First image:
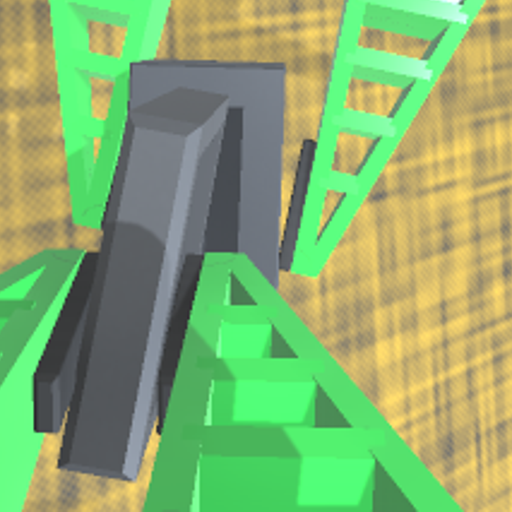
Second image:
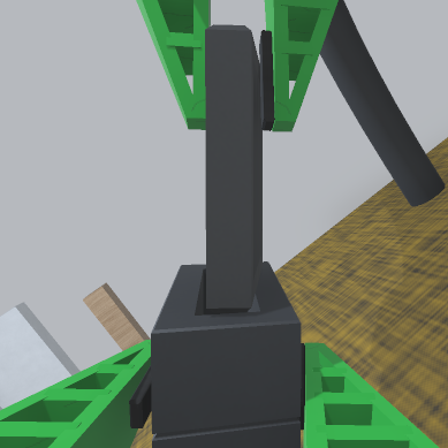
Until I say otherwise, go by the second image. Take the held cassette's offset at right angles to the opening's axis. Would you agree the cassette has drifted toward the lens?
Yes

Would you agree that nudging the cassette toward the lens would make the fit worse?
Yes

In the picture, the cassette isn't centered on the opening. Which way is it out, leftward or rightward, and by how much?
Rightward, 3 mm

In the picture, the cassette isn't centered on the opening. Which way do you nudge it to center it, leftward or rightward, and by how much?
Leftward, 3 mm

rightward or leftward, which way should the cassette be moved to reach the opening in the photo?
leftward
